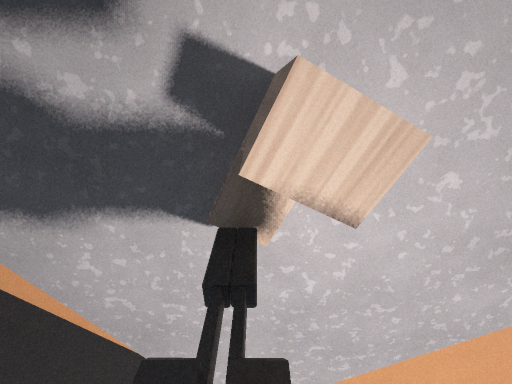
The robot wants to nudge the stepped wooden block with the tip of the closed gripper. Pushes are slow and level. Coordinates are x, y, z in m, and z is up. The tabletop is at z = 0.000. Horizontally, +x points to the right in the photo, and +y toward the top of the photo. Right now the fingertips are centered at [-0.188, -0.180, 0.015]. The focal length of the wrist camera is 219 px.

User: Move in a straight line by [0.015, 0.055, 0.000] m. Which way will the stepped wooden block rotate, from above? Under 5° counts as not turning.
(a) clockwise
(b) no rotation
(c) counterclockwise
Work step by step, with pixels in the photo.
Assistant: The push goes from [237, 237] to [269, 125].
In the photo, it goes mostly up.
The center of mass is at [288, 154]. Projected to the push's height, it's at [286, 150].
The push's line passes left of the center of mass.
Pushing up, left of the center of mass, turns it clockwise.
Answer: a

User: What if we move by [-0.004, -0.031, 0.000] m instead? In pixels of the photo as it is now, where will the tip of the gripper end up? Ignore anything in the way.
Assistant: [232, 282]
